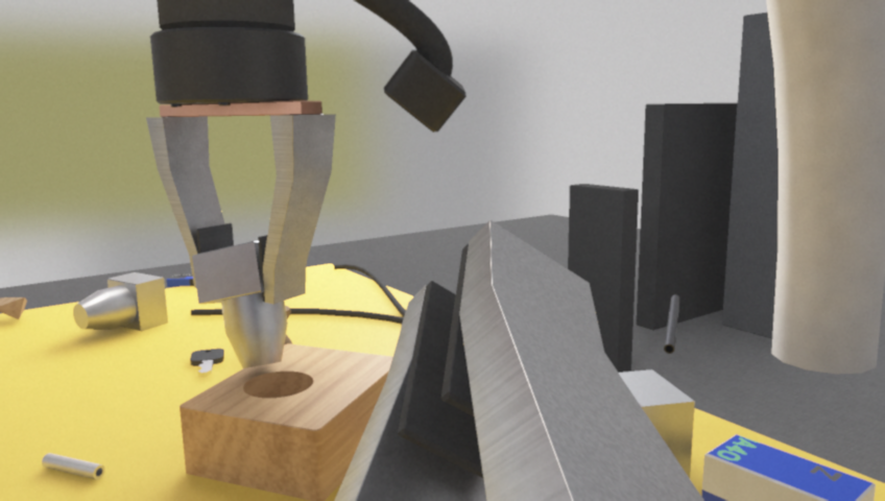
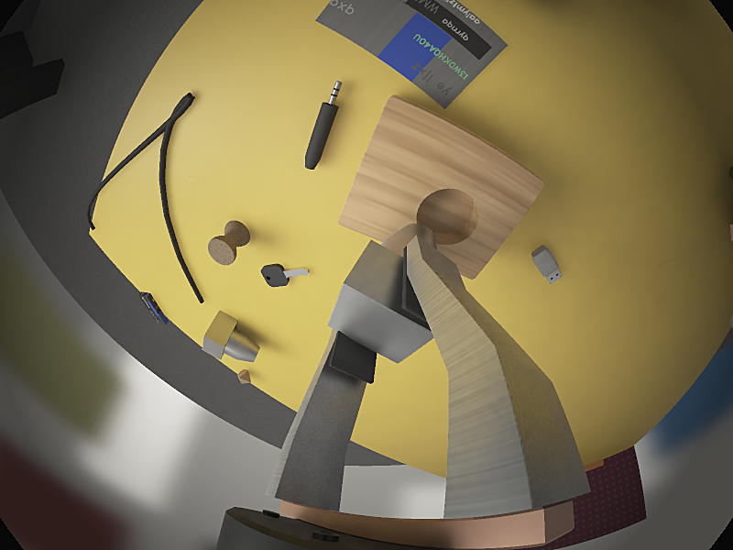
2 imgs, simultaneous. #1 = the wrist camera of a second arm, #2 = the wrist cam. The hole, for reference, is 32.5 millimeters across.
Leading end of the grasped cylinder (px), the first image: [262, 364]
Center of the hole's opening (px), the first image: [278, 383]
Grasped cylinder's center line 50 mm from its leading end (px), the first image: [247, 264]
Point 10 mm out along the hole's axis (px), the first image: [277, 363]
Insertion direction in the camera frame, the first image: [0.02, 0.98, 0.20]
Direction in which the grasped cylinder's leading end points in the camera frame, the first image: [0.17, 0.98, -0.10]
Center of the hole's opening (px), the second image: [448, 218]
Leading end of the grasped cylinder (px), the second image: [418, 238]
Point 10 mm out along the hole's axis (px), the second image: [450, 227]
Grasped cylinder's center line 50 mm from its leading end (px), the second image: [382, 315]
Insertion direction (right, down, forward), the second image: [0.12, -0.63, 0.76]
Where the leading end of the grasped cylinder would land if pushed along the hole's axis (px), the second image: [418, 234]
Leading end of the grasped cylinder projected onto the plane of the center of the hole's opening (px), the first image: [262, 372]
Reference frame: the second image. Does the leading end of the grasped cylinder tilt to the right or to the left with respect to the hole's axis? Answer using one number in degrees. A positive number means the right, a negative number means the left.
+18.9
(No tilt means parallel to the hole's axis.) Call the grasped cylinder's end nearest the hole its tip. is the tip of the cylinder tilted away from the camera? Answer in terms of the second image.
no
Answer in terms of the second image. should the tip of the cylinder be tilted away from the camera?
yes
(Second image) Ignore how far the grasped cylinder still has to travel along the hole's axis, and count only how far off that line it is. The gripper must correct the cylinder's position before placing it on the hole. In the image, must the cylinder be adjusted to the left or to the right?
To the right
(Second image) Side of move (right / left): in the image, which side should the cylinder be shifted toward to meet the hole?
Right
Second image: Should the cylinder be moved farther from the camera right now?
No
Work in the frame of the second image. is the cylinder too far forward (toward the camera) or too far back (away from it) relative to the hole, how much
too far back, 7 mm
